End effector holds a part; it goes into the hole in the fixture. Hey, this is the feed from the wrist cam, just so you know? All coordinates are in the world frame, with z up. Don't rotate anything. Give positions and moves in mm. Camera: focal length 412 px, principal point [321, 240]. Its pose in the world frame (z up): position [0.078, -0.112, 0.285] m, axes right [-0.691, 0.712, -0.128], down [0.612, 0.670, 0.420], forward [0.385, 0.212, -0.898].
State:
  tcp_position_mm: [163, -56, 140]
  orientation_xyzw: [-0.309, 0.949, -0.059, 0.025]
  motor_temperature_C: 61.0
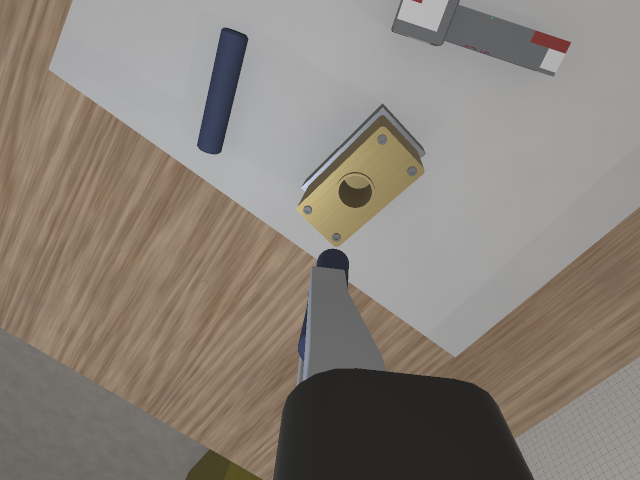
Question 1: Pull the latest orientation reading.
[-0.309, 0.949, -0.059, 0.025]
